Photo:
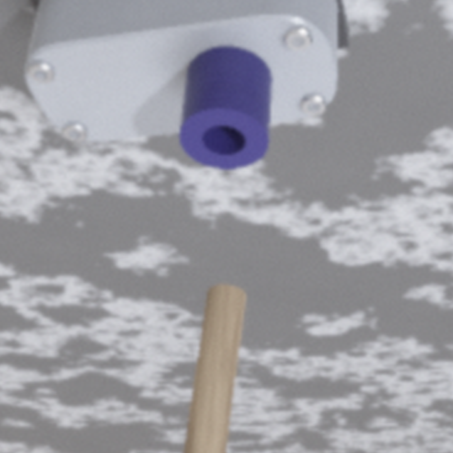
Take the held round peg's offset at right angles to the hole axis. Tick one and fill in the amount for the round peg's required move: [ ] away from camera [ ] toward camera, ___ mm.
Away from camera, 11.5 mm
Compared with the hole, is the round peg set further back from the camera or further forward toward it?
Further forward
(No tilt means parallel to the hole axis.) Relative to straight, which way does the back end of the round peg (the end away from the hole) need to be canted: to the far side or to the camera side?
Camera side
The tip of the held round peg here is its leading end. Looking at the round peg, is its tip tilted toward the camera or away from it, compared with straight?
toward
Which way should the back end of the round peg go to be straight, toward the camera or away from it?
Toward the camera, by 3°.
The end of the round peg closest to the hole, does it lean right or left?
It leans right.
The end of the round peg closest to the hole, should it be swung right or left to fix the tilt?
It should be swung left.
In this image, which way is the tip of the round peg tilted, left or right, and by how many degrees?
Right, 3 degrees
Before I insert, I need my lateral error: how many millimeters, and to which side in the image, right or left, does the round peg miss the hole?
2.8 mm, right
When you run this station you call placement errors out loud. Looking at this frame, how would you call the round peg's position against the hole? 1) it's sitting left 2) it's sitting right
2
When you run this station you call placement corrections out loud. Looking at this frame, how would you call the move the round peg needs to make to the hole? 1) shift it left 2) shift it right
1
